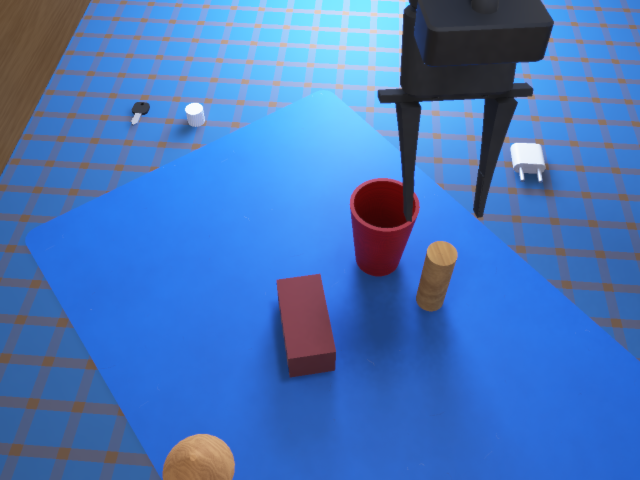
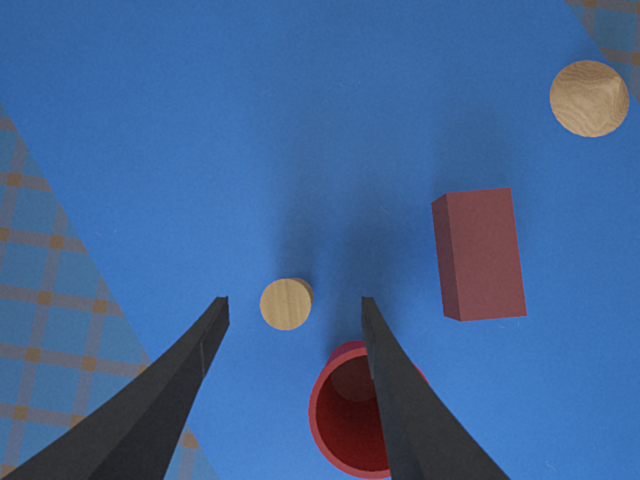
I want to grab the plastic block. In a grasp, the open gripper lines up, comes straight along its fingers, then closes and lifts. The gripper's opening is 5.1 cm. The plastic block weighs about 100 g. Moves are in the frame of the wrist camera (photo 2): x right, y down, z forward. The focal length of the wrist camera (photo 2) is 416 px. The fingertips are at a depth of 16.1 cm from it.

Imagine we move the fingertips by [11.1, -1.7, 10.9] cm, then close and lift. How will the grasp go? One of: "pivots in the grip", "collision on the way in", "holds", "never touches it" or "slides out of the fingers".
holds

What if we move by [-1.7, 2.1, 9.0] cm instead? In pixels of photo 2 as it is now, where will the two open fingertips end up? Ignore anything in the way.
[233, 320] and [318, 320]

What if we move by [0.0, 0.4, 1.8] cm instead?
[238, 312] and [357, 313]

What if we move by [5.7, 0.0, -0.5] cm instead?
[379, 312] and [516, 312]

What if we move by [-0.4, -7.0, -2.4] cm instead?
[200, 108] and [356, 108]

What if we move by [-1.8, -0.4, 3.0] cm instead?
[203, 289] and [315, 289]

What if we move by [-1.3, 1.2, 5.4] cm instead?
[226, 316] and [325, 316]

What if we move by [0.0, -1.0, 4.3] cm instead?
[249, 275] and [353, 275]

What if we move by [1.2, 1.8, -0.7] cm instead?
[256, 361] and [394, 362]
